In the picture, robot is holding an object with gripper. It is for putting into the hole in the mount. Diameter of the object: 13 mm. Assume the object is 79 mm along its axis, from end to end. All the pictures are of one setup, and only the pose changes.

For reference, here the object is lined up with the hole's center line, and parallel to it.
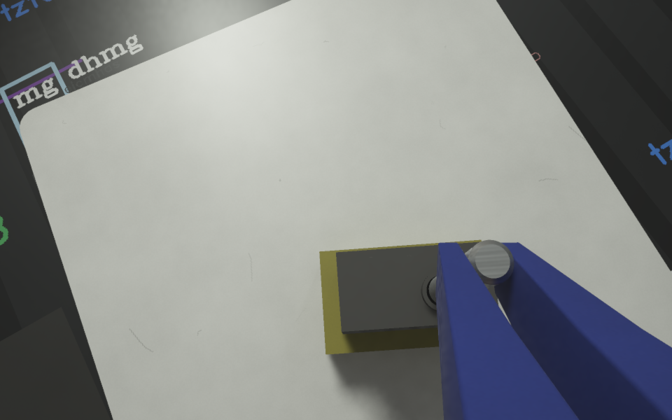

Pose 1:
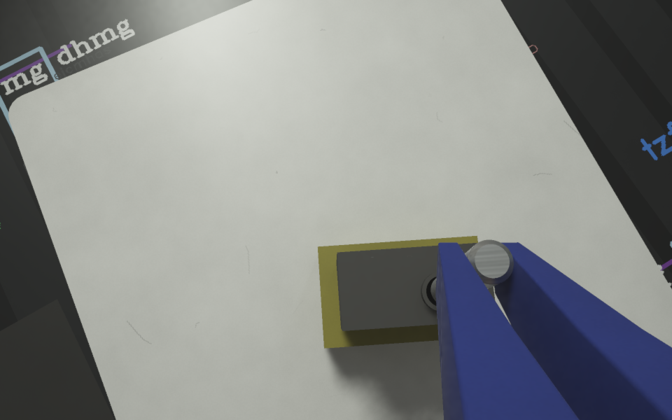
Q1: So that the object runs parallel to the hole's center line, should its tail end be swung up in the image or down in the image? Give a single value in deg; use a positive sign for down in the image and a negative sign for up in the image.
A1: 3
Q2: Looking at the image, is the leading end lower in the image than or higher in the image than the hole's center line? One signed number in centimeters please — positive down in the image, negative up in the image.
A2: 0.00
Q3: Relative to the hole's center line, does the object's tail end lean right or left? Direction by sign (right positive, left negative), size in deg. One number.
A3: -3
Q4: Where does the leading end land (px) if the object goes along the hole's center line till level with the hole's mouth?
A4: (442, 291)
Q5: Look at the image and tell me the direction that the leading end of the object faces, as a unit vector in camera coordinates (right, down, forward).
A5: [0.05, 0.26, 0.97]

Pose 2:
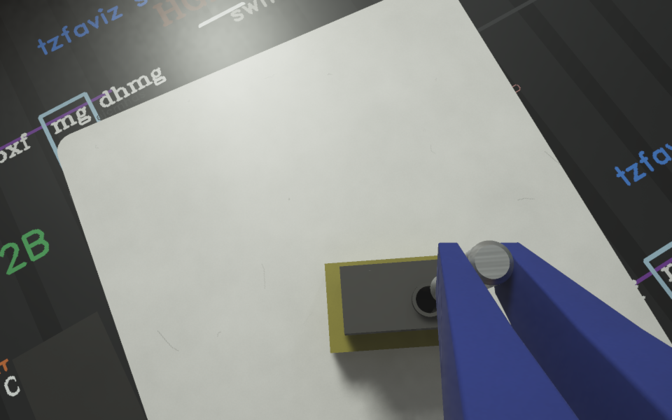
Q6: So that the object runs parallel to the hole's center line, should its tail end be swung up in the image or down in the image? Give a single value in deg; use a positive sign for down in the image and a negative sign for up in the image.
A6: 0
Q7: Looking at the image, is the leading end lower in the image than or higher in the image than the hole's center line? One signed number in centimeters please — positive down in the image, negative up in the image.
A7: -0.04
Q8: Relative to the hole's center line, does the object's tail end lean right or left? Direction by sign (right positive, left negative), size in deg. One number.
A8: -1
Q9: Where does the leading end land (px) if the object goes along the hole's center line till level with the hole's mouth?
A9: (428, 298)
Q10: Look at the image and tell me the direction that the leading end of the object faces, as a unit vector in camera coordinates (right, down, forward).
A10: [0.05, 0.25, 0.97]

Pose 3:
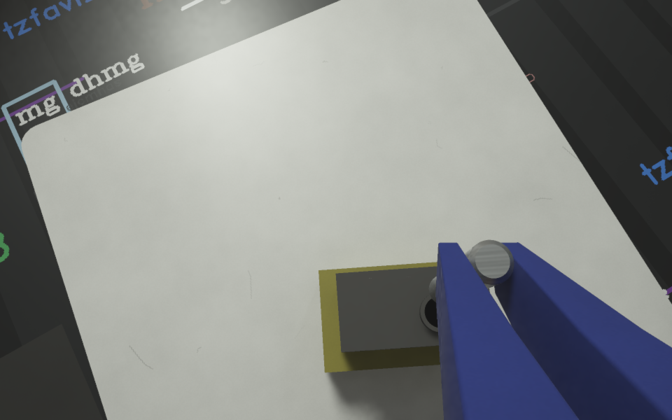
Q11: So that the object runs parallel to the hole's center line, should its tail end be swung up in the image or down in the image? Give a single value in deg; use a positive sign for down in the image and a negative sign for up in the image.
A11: -1
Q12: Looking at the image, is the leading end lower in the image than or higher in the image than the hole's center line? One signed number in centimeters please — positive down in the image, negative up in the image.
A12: -0.85
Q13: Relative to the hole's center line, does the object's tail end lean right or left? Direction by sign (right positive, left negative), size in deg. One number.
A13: -1
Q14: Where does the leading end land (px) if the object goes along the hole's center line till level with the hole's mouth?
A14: (439, 292)
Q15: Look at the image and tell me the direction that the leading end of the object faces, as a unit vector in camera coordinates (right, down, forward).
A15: [0.04, 0.25, 0.97]

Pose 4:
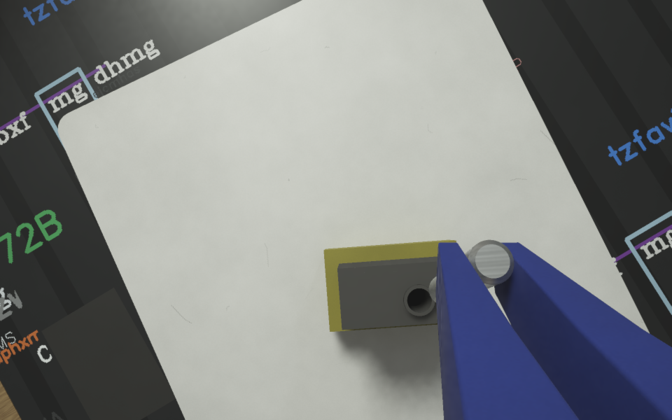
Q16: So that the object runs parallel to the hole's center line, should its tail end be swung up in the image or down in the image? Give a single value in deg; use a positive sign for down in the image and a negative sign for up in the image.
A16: 12
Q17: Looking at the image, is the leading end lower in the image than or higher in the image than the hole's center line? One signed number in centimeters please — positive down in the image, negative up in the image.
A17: -1.37
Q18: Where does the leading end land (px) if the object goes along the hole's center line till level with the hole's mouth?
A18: (421, 276)
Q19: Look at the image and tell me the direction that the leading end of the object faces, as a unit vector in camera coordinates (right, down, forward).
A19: [0.04, 0.25, 0.97]

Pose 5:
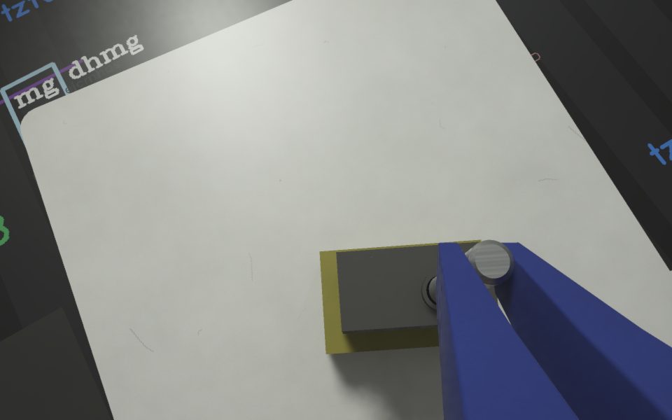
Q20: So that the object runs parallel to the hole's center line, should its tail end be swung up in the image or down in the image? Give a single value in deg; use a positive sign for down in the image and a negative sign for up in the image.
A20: 0
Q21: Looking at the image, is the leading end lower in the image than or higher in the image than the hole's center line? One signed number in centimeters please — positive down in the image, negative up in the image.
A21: 0.02
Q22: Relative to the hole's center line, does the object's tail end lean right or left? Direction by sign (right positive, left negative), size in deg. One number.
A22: 0
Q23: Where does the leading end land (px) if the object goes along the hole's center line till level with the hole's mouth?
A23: (442, 291)
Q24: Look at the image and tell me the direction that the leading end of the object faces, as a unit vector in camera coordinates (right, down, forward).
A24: [0.04, 0.25, 0.97]

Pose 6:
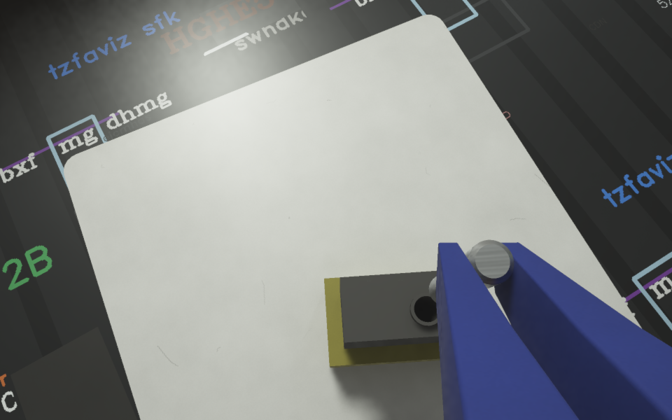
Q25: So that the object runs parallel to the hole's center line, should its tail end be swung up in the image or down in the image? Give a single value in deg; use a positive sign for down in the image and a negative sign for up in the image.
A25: -4
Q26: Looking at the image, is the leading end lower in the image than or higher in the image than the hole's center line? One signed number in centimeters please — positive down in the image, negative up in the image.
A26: 0.00
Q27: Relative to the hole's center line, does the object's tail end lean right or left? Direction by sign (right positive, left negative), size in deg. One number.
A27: -1
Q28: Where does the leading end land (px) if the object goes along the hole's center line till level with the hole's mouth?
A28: (423, 309)
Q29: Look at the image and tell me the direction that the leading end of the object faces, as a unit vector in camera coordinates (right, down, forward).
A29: [0.04, 0.25, 0.97]

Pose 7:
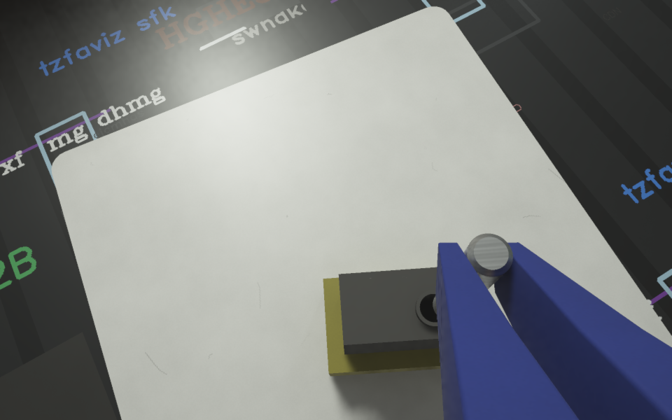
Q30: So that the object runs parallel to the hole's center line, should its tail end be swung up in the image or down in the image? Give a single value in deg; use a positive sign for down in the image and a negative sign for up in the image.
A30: 0
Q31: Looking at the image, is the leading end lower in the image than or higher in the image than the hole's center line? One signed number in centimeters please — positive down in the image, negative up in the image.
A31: 0.47
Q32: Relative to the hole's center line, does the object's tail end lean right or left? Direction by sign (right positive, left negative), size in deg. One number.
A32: -1
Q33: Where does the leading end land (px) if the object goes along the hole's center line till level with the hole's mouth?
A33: (436, 317)
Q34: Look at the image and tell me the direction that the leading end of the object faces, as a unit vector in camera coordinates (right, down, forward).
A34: [0.06, 0.36, 0.93]
